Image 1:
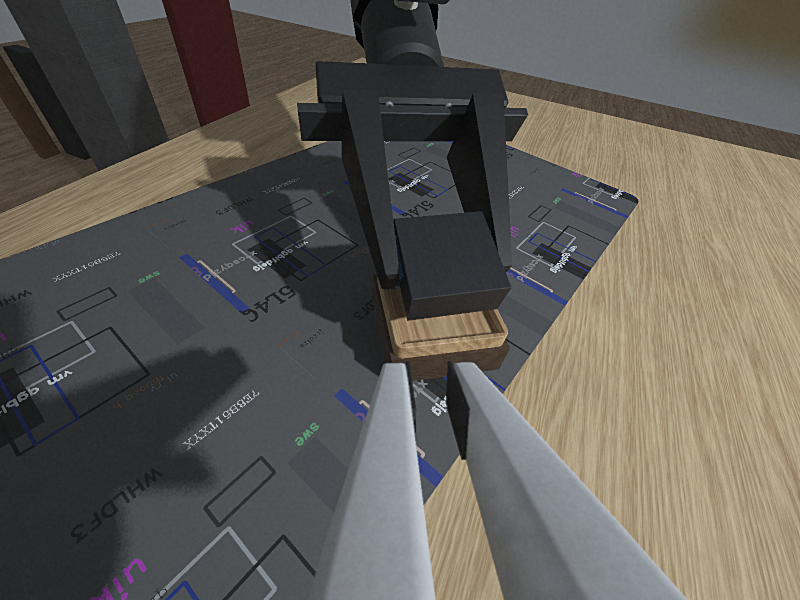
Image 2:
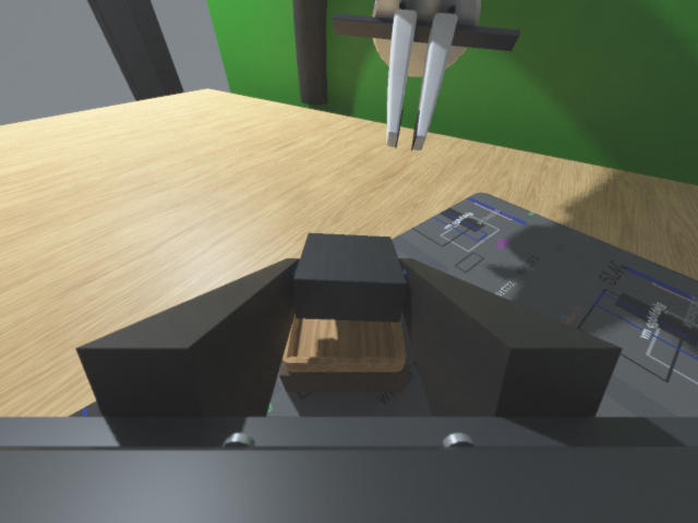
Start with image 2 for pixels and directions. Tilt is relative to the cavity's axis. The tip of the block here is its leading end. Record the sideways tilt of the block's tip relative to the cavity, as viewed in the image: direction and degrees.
Left, 3°
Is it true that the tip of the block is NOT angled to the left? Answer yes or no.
no
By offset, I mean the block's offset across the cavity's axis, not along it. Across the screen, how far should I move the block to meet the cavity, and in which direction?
2 mm to the left
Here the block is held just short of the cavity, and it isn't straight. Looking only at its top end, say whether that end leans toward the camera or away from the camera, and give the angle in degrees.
Away from the camera, 13°
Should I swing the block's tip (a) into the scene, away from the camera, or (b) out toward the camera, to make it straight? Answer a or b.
a
